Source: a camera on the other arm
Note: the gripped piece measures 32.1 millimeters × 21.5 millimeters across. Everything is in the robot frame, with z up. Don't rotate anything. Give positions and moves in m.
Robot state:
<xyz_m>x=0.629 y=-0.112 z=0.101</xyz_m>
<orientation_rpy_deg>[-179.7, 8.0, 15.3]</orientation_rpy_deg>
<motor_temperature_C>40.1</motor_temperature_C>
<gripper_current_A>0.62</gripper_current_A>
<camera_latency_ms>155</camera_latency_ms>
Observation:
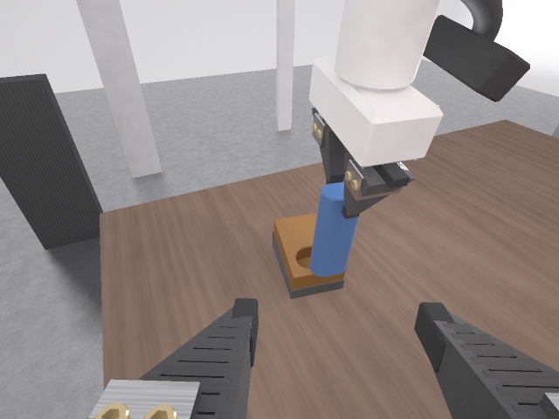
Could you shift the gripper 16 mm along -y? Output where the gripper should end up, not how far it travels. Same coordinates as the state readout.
x=0.629 y=-0.128 z=0.101
